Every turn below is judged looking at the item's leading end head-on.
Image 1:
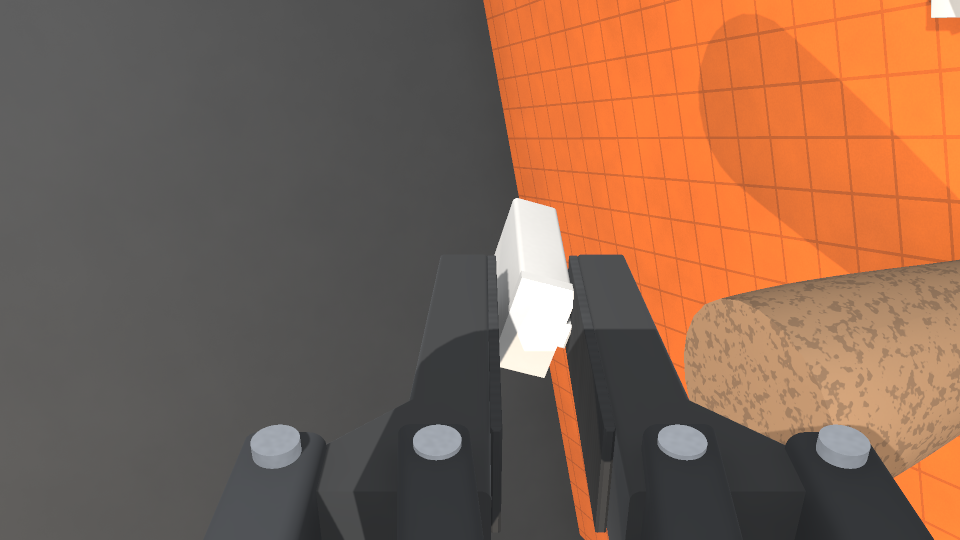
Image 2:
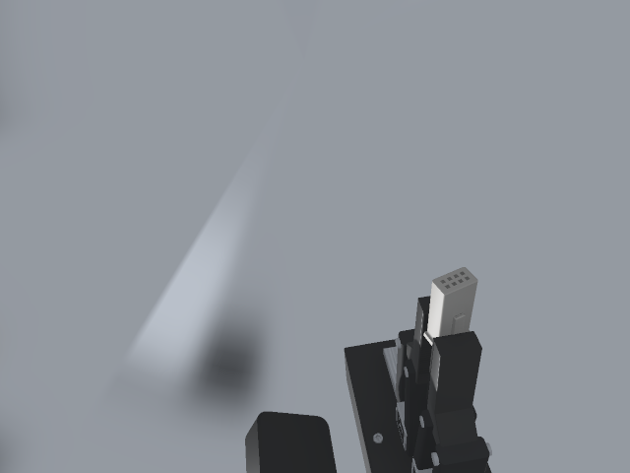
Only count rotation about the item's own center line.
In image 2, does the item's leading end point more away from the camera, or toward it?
Toward
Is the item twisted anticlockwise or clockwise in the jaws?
Anticlockwise
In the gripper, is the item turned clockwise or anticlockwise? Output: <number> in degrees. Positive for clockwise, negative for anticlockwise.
-16
